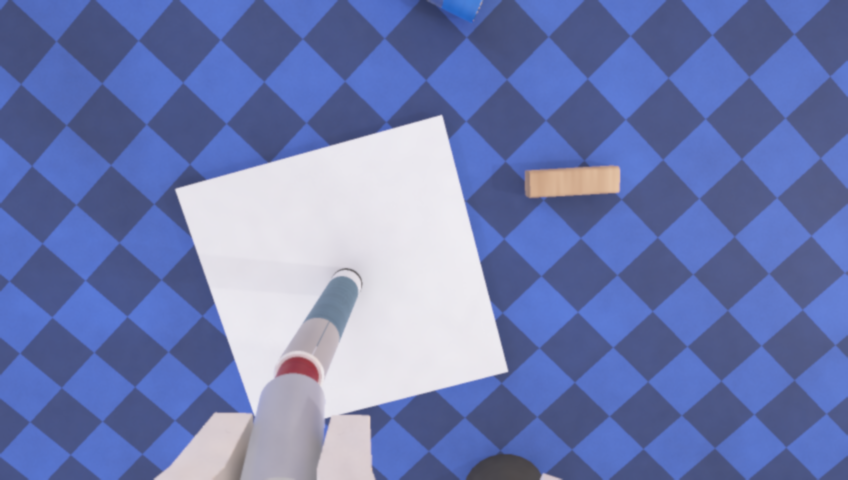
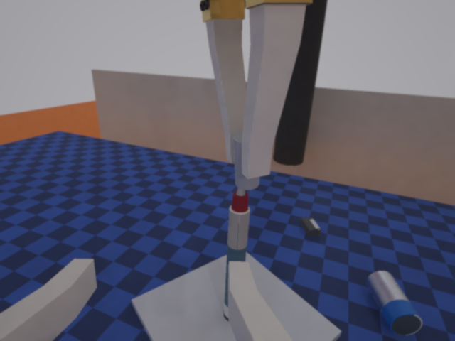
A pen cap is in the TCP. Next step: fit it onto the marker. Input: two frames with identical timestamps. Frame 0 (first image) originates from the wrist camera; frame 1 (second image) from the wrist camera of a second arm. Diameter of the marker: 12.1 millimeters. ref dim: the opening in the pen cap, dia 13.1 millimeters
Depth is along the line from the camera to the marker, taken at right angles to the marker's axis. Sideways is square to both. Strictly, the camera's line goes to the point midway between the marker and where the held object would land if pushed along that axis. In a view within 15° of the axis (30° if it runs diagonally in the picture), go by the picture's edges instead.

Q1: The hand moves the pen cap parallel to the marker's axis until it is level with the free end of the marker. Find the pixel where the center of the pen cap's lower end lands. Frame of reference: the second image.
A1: (247, 185)
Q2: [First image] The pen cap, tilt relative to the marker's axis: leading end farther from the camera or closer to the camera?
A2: Closer
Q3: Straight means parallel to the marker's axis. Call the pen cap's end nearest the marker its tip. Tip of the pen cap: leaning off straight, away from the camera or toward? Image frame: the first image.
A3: Toward
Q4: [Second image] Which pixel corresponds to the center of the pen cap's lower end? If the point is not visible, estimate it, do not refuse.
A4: (247, 183)
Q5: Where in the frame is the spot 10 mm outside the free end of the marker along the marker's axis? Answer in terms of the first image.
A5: (271, 427)
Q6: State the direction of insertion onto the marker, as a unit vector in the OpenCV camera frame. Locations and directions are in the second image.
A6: [-0.04, 0.92, 0.39]
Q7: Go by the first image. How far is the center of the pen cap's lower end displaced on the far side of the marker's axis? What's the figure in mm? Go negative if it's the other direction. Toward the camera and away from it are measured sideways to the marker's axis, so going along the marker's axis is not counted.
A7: -4.0
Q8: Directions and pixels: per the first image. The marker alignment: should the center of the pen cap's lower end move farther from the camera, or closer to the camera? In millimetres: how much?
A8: 4.0 mm farther
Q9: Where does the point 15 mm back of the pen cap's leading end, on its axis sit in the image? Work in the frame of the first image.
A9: (287, 440)
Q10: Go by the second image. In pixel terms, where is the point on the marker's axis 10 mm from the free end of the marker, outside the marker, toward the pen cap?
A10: (242, 170)
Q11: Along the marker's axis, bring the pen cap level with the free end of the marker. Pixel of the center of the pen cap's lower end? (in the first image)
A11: (294, 397)
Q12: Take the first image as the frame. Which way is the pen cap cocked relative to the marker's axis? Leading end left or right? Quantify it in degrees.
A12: 11.2 degrees left
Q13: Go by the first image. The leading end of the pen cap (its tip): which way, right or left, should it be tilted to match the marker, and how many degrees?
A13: Right, 11.2°
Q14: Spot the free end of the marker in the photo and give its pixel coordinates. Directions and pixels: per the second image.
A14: (241, 184)
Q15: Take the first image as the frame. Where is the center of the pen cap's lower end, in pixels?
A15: (292, 400)
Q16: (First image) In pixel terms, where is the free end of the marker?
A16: (281, 407)
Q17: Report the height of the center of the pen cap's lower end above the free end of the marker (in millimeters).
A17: 1.8
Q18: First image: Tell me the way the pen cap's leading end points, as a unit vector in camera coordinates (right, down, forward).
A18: [-0.14, -0.33, 0.94]
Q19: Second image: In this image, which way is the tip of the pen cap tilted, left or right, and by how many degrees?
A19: Right, 4.5 degrees
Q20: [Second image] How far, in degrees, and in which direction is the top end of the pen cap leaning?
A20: 4.5° to the left
